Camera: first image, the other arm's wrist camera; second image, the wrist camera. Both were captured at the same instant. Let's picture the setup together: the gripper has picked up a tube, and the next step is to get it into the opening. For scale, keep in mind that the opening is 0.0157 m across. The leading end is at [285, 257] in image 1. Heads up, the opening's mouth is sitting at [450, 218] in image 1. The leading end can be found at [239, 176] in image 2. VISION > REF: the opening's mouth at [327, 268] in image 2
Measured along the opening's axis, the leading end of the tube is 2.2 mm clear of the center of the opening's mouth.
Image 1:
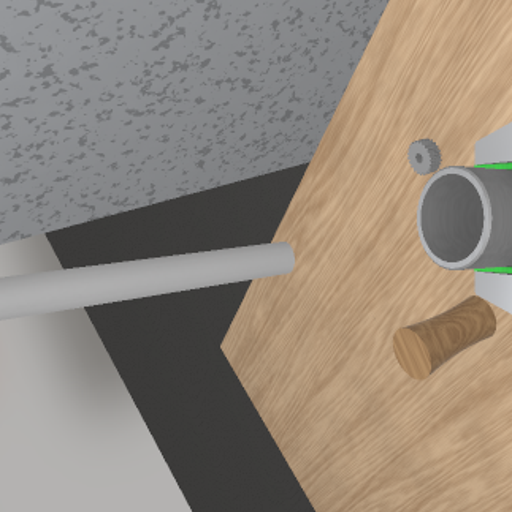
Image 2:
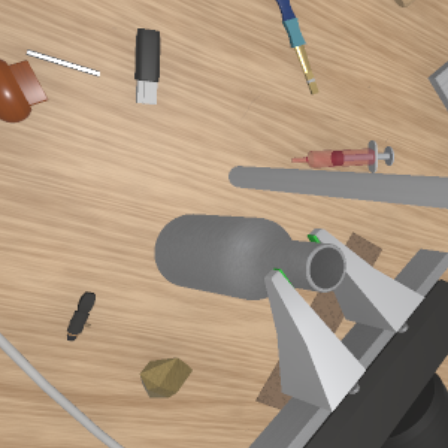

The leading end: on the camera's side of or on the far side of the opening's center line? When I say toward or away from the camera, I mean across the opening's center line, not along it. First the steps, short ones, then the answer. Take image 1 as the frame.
Image 1: leading end at [285, 257], opening at [450, 218]
Image 2: leading end at [239, 176], opening at [327, 268]
Let g be the gap along the axis, d the offset away from image 1's camera, and s the offset downward in image 1
s ≈ 6.9 mm
In image 1 it looks 36.5 mm out along the axis: 0.71 g + 0.71 d - 0.03 s = 36.5
In image 2 it looks -32.7 mm out along the axis: 0.61 g - 0.62 d - 0.5 s = -32.7
Solving: g = 2.3 mm, d = 49.4 mm
Final answer: Far side
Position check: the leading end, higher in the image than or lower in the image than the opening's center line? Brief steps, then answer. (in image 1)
Leading end at [285, 257], opening at [450, 218]
Gap along the axis ≈ 2.2 mm
Pushed straight in, it lands at [294, 257]
Its miss has a component of 34.2 px down in the image
Scale that way ≈ 4.99 px/mm
Offset = 34.2 / 4.99 = 6.9 mm
Final answer: Lower
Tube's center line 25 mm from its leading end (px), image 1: [173, 273]
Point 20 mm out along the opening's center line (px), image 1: [360, 218]
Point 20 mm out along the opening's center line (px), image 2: [361, 272]
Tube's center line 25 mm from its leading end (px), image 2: [276, 179]
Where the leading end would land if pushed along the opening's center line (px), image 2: [235, 176]
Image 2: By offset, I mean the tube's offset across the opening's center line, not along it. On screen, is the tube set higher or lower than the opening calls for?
higher
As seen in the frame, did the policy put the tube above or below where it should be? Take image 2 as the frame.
Above
